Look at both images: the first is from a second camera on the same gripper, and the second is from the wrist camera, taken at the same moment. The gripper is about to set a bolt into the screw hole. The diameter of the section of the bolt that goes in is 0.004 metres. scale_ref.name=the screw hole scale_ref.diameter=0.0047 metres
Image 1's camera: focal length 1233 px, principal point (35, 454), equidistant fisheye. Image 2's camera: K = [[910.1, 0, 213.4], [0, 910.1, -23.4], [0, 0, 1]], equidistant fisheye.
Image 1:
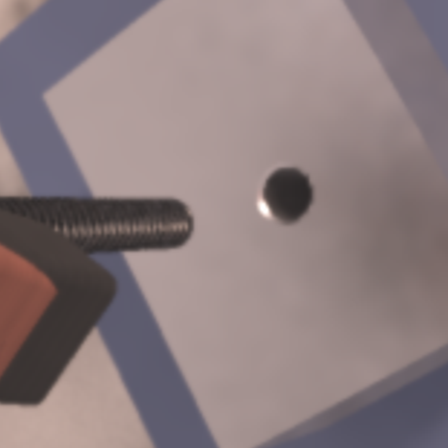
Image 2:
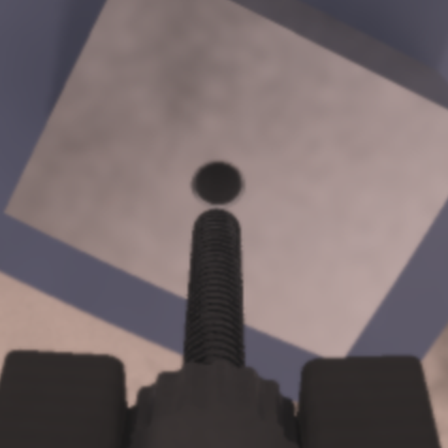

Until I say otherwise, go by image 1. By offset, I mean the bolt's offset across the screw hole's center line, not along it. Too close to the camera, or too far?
Too far.
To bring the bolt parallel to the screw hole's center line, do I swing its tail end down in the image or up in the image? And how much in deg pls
Up, 1 degree
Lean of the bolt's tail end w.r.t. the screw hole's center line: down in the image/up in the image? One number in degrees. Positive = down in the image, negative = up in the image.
1
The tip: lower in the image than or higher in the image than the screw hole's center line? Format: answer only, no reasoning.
Lower
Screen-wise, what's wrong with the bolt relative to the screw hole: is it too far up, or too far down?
It's too far down on the screen.
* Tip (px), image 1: (172, 223)
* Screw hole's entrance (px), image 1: (285, 193)
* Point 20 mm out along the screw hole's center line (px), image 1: (169, 187)
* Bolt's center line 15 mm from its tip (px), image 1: (57, 226)
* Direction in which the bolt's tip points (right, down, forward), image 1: [0.60, -0.17, 0.78]
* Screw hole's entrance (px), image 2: (218, 185)
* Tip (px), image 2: (216, 228)
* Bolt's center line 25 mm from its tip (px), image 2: (212, 408)
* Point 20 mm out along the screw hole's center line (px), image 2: (217, 280)
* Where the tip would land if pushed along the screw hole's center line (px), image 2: (217, 156)
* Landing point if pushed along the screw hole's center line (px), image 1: (269, 223)
